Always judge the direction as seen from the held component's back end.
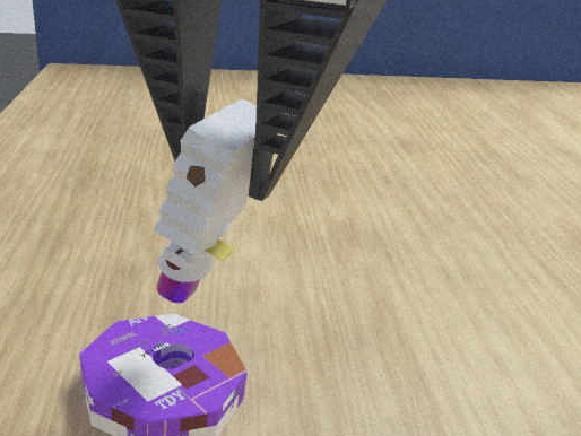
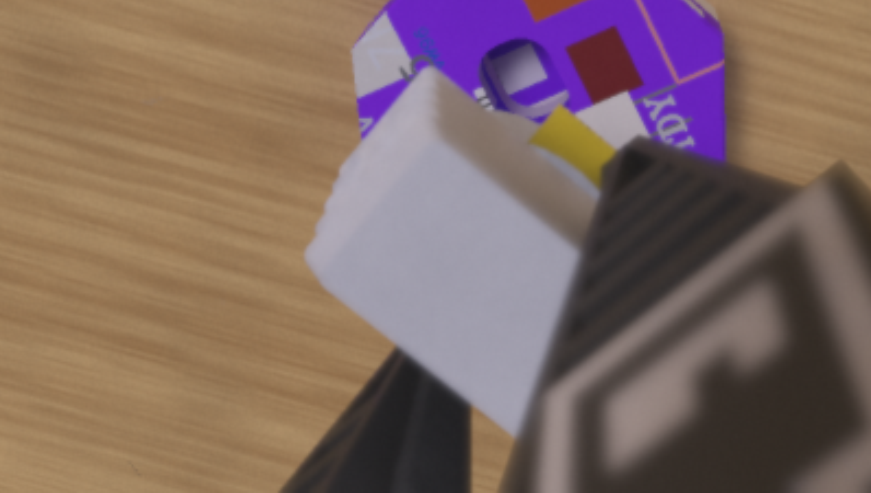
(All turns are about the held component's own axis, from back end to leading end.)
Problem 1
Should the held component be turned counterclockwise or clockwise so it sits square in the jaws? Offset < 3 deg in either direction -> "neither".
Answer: Clockwise

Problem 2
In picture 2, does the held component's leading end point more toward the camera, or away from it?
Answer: Away

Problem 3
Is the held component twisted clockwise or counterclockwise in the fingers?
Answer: Counterclockwise
